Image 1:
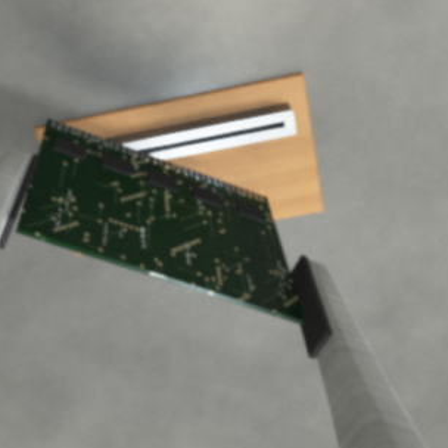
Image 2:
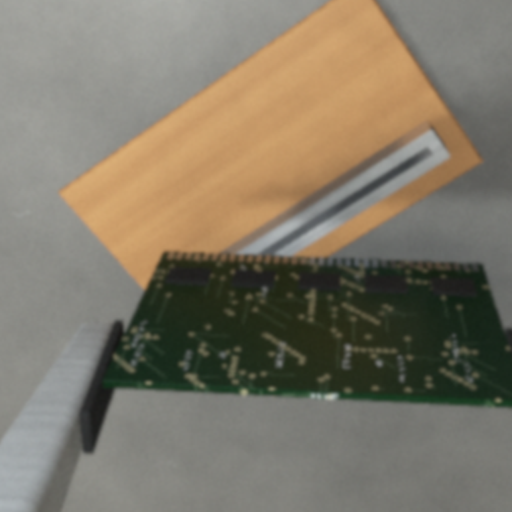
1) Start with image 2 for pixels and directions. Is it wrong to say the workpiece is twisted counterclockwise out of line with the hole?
Yes
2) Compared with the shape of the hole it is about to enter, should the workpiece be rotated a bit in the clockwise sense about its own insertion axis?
No
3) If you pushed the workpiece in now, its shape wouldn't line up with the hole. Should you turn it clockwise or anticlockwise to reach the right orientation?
Turn it anticlockwise.
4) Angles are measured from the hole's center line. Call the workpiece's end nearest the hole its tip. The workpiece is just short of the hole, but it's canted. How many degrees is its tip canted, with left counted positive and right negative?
-3°
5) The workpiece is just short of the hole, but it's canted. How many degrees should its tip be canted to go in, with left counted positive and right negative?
+3°
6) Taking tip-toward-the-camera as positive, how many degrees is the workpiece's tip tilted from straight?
-2 degrees
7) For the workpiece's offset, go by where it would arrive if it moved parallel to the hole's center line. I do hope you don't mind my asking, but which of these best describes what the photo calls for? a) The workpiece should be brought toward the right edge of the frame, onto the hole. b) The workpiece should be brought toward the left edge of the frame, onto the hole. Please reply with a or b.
b
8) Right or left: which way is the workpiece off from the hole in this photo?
It's off to the right.
